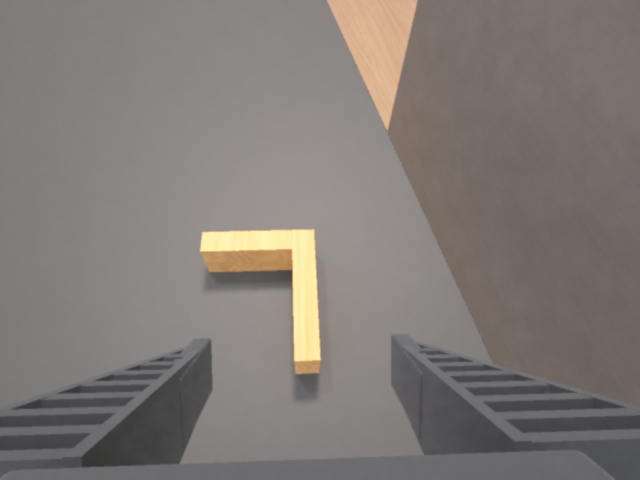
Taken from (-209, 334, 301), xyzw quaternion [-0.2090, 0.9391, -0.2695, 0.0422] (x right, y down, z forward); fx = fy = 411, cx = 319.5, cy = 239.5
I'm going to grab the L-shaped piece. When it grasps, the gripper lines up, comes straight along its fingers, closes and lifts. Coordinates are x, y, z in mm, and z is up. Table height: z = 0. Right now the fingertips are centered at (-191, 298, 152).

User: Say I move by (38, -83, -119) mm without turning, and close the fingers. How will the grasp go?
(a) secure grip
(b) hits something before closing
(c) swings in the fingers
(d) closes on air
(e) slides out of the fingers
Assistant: a

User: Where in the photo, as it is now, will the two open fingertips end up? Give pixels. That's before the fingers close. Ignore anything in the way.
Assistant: (260, 280) and (349, 278)

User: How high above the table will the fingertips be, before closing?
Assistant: 33 mm

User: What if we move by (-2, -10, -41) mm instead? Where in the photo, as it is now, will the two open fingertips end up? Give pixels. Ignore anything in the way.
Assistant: (245, 369) and (385, 365)

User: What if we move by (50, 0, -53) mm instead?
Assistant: (144, 349) and (276, 346)

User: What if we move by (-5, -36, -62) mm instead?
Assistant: (279, 337) and (400, 335)

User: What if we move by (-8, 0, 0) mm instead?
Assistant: (232, 374) and (412, 369)

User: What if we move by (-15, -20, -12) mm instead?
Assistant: (277, 342) and (435, 338)

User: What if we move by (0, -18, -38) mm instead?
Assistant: (249, 350) and (388, 346)

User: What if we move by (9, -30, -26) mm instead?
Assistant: (242, 309) and (383, 306)
